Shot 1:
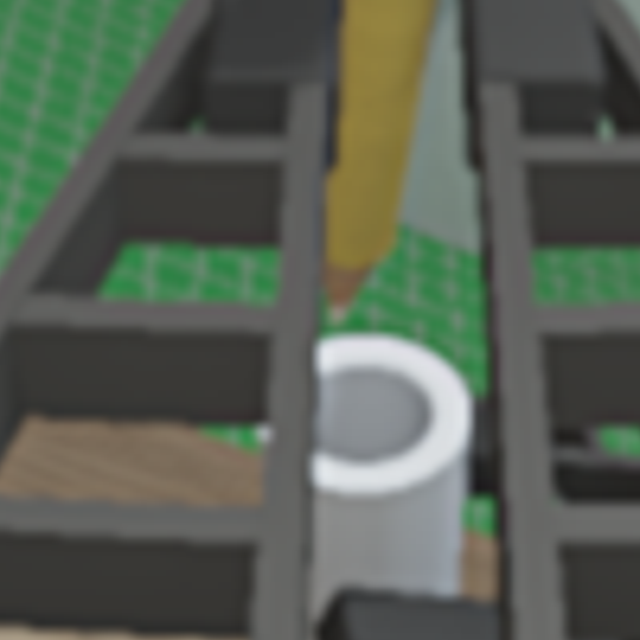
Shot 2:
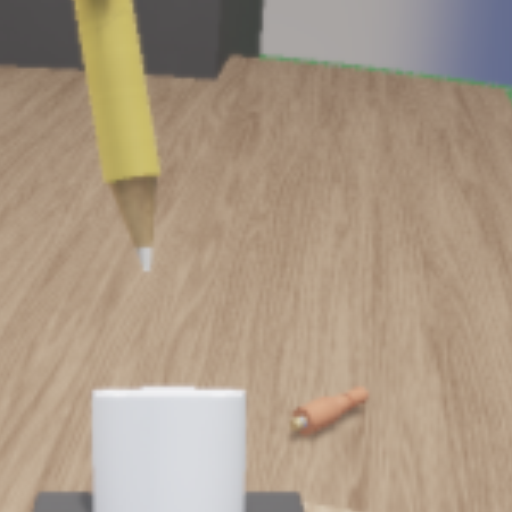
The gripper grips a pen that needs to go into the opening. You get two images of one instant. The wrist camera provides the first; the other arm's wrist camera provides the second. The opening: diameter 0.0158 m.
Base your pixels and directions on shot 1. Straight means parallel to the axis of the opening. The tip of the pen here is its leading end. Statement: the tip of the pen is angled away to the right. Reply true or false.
false
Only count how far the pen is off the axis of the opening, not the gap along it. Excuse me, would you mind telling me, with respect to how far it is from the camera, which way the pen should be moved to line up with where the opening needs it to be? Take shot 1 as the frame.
Farther from the camera
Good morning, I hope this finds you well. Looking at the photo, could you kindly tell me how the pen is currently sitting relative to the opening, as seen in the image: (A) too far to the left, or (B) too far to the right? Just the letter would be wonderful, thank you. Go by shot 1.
A
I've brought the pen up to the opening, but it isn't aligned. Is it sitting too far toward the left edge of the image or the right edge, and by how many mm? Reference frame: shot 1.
The left edge, 2.8 mm
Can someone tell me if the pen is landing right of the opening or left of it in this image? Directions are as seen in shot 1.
It's landing left of it.
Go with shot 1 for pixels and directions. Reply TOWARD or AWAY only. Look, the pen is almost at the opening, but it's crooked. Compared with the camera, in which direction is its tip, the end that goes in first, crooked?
AWAY
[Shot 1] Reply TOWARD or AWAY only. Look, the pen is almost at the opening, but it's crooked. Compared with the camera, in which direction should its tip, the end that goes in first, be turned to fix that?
TOWARD
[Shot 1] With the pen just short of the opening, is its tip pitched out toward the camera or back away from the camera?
Back away from the camera
